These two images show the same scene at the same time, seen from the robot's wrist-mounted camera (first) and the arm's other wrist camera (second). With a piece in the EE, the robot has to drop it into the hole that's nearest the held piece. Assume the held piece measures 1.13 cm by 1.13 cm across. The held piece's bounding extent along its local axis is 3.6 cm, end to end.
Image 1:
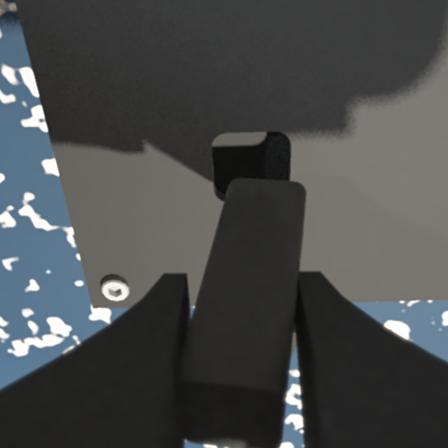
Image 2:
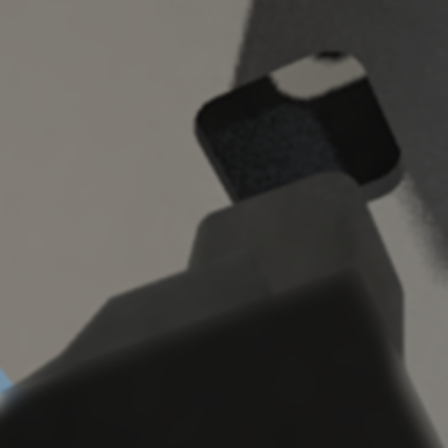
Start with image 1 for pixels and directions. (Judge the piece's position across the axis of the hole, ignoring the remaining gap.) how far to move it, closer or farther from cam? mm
closer, 1.6 mm
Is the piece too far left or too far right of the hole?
right
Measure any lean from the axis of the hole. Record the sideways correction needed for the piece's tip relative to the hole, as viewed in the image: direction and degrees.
Left, 9°
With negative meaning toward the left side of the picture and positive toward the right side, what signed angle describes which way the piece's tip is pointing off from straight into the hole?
+9°
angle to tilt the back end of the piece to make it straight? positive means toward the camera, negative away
+3°
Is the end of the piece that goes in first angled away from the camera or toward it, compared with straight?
toward
